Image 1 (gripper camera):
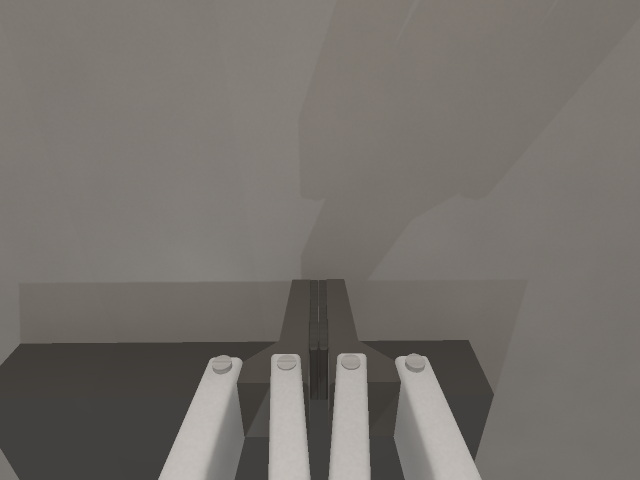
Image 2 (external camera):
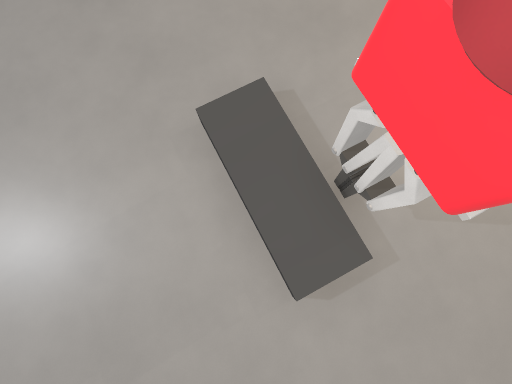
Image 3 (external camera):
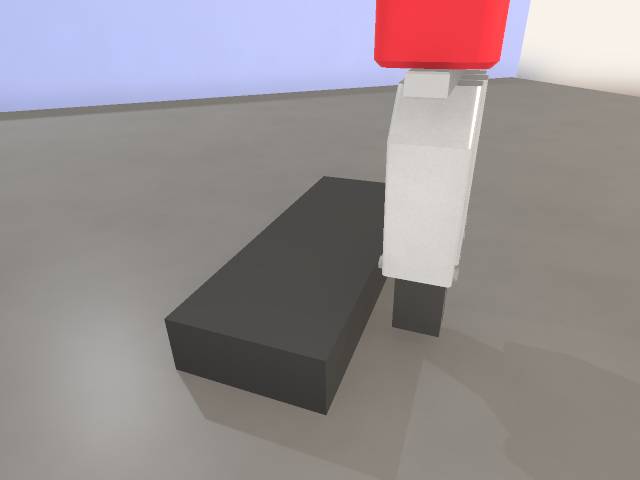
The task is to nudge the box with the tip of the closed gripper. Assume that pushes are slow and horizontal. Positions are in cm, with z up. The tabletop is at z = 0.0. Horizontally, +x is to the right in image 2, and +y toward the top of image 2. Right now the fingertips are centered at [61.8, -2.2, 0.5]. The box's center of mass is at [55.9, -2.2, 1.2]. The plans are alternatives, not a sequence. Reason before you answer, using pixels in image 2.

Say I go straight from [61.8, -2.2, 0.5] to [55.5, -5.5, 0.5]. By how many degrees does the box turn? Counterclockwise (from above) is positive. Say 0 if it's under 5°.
Center of mass: [277, 182]
Path: [348, 184] to [272, 225]
Looking along the push, its line passes 2.7 cm left of the center of mass.
Pushing on the left turns it clockwise.
Answer: -33

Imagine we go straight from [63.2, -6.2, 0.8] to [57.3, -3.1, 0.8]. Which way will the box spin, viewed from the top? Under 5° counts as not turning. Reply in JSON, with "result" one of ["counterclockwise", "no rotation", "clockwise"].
Center of mass: [277, 182]
Path: [371, 233] to [294, 194]
Looking along the push, its line passes 0.1 cm left of the center of mass.
The fingertip meets that side 56° from head-on, so it slides along it, and the force ends up left of the center of mass.
That turns it clockwise.
Answer: {"result": "clockwise"}

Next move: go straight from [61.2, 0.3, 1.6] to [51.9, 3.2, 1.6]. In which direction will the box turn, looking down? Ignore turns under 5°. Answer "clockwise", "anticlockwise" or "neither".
Center of mass: [277, 182]
Path: [342, 151] to [227, 118]
Looking along the push, its line passes 4.0 cm right of the center of mass.
Pushing on the right turns it counterclockwise.
Answer: anticlockwise

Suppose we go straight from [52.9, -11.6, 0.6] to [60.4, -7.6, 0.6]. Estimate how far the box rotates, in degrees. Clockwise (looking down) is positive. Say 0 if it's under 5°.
Center of mass: [277, 182]
Path: [238, 306] to [336, 252]
Looking along the push, its line passes 6.9 cm right of the center of mass.
Pushing on the right turns it counterclockwise.
Answer: -28

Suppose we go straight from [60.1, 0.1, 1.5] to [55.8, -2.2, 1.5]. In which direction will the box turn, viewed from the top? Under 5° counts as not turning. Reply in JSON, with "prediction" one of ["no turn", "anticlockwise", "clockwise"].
Center of mass: [277, 182]
Path: [328, 154] to [275, 181]
Looking along the push, its line passes 0.1 cm right of the center of mass.
That leaves almost no lever to turn it.
Answer: {"prediction": "no turn"}

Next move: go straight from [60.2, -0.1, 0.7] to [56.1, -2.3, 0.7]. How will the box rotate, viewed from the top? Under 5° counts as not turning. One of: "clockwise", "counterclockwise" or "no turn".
Center of mass: [277, 182]
Path: [327, 160] to [278, 185]
Looking along the push, its line passes 0.1 cm left of the center of mass.
That leaves almost no lever to turn it.
Answer: no turn

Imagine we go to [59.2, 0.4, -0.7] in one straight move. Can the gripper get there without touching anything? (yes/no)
Path of the gripper's tip: [348, 184] to [312, 159]
Height above the table: 0.5 cm to -0.7 cm
After 1.7 cm, a finger hits the table at [340, 166].
Answer: no

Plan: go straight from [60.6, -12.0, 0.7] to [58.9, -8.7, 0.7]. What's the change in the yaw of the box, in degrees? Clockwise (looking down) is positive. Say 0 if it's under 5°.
Center of mass: [277, 182]
Path: [342, 312] to [316, 266]
Looking along the push, its line passes 0.4 cm left of the center of mass.
That leaves almost no lever to turn it.
Answer: 0
